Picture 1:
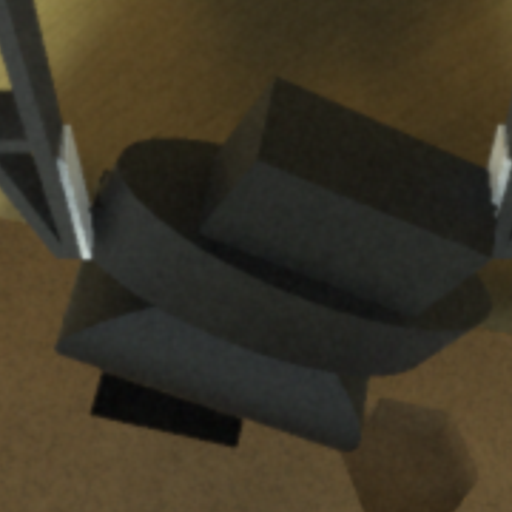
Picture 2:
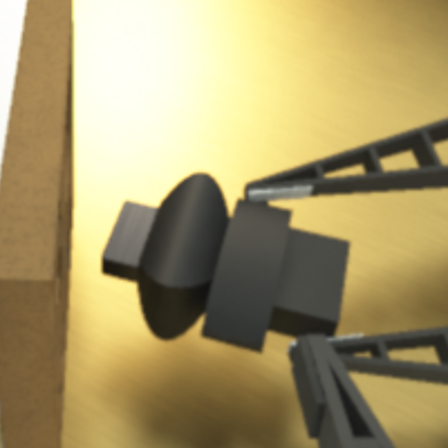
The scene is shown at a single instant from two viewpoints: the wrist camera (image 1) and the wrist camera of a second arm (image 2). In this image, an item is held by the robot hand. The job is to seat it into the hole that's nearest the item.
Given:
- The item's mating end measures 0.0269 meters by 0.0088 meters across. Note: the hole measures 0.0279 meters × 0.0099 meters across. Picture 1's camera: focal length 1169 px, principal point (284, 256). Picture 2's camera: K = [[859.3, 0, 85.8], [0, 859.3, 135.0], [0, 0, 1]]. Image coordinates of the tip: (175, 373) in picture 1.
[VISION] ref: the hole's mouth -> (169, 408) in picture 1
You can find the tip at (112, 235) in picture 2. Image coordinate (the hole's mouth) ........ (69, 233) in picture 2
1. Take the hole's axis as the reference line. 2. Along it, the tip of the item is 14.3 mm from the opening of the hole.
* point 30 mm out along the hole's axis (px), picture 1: (181, 334)
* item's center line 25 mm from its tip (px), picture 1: (229, 319)
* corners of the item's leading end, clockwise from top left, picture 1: (112, 328), (244, 375), (236, 417), (101, 370)
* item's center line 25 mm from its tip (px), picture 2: (185, 253)
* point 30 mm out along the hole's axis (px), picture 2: (159, 236)
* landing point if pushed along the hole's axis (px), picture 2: (69, 234)
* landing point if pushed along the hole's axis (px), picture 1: (169, 405)
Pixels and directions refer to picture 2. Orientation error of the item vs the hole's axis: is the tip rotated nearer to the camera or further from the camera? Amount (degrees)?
12° further
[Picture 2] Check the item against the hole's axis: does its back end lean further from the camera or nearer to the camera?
nearer
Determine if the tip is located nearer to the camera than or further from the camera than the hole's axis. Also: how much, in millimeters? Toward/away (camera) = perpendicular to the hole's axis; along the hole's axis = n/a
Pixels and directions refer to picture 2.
0.4 mm further
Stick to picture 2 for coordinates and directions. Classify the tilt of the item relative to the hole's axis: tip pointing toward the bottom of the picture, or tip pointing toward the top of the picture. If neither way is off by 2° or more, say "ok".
up
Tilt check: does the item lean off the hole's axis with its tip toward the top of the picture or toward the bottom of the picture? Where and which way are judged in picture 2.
up
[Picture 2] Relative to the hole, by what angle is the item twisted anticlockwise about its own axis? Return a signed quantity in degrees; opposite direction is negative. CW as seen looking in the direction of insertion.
1
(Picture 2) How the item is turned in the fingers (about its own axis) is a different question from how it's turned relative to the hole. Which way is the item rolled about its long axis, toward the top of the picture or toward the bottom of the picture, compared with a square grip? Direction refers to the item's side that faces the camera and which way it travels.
up
